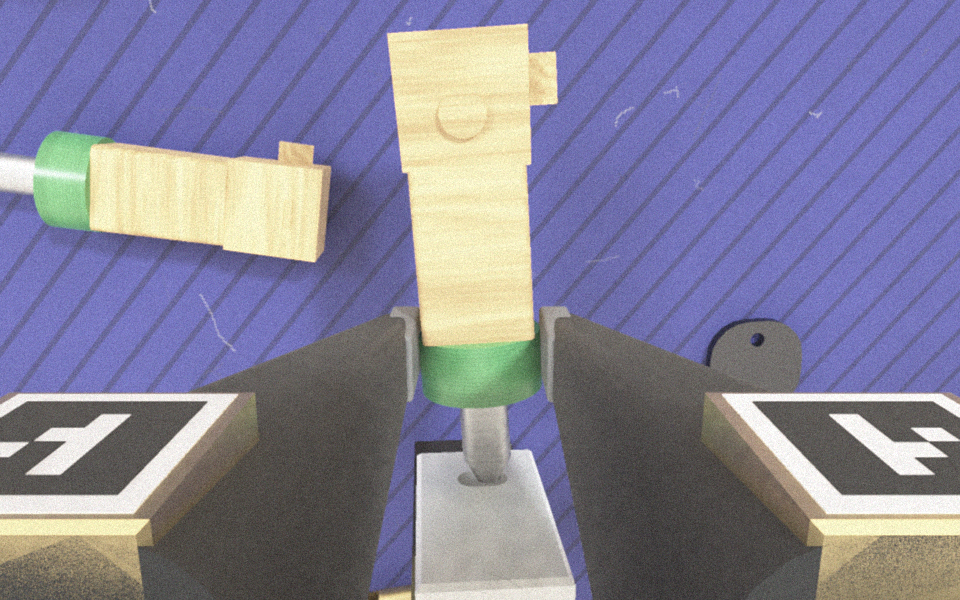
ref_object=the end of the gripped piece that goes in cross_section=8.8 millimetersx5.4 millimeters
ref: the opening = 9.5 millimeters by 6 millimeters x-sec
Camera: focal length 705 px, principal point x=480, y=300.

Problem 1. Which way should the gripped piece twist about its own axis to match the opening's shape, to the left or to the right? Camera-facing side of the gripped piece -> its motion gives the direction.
Right
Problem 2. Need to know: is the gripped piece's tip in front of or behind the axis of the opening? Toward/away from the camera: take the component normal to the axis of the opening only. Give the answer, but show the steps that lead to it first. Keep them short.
Leading end at x=488, y=479, opening at x=482, y=478
Gap along the axis ≈ 0.3 mm
Pushed straight in, it lands at x=488, y=480
Its miss has a component of 2.5 px toward the viewer
Scale that way ≈ 2.62 px/mm
Offset = 2.5 / 2.62 = 1.0 mm
Answer: In front
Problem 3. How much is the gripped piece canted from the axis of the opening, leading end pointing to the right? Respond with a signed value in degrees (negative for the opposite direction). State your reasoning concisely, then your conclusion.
Leading end at x=488, y=479
50 mm back along its center line: x=470, y=213
If it were straight, that would be at x=489, y=212
The difference has a component of 18.8 px to the left
At about 5.89 px/mm, that's 18.8 / 5.89 = 3.2 mm
Its rear end leans asin(3.2 / 50) = 4° that way, so its leading end points to the right
Answer: +4
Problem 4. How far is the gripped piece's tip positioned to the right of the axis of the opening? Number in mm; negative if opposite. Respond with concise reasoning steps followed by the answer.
Leading end at x=488, y=479, opening at x=482, y=478
Gap along the axis ≈ 0.3 mm
Pushed straight in, it lands at x=488, y=480
Its miss has a component of 6.2 px to the right
Scale that way ≈ 5.31 px/mm
Offset = 6.2 / 5.31 = 1.2 mm
Answer: +1.2
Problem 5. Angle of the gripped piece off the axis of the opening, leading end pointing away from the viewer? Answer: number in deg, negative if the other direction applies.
0
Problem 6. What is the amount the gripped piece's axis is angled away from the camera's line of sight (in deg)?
61°
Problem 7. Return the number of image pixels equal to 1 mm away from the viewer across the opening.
2.6
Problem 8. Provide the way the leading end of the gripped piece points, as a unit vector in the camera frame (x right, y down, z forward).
[0.06, 0.97, 0.25]
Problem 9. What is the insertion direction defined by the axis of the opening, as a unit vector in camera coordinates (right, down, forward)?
[0.00, 0.97, 0.25]
